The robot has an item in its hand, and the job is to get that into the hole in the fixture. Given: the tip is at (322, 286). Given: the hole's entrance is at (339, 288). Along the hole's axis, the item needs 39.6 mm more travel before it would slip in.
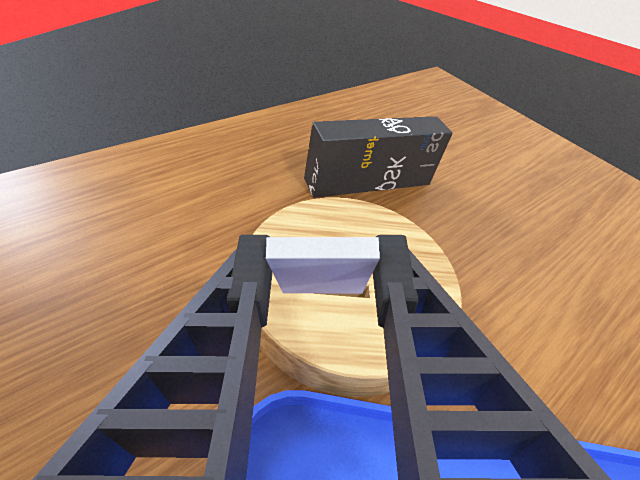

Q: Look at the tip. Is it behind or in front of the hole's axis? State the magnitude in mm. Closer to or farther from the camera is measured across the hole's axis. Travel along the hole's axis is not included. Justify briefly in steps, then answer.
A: Tip at (322, 286), hole at (339, 288)
Gap along the axis ≈ 39.6 mm
Pushed straight in, it lands at (308, 341)
Its miss has a component of 59.0 px toward the viewer
Scale that way ≈ 1.88 px/mm
Offset = 59.0 / 1.88 = 31.4 mm
Final answer: 31.4 mm in front

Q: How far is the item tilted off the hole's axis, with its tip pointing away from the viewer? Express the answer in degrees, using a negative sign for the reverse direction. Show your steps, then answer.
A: Tip at (322, 286)
30 mm back along its center line: (322, 263)
If it were straight, that would be at (338, 226)
The difference has a component of 32.9 px toward the viewer
At about 2.54 px/mm, that's 32.9 / 2.54 = 13.0 mm
Its tail end leans asin(13.0 / 30) = 26° that way, so its tip points away from the viewer
Final answer: +26

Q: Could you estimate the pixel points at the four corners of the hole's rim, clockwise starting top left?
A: (309, 280), (369, 285), (370, 297), (309, 292)

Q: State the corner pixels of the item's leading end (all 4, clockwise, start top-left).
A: (283, 278), (361, 278), (361, 293), (283, 293)

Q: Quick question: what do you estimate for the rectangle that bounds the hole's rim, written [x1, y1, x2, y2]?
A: [309, 280, 370, 297]

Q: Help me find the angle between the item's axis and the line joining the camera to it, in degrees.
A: 12

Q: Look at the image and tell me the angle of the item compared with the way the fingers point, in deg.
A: 66

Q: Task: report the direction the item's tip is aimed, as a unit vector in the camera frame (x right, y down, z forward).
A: [0.01, 0.32, 0.95]

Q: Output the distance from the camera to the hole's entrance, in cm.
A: 18.8 cm

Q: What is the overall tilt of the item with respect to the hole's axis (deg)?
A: 26
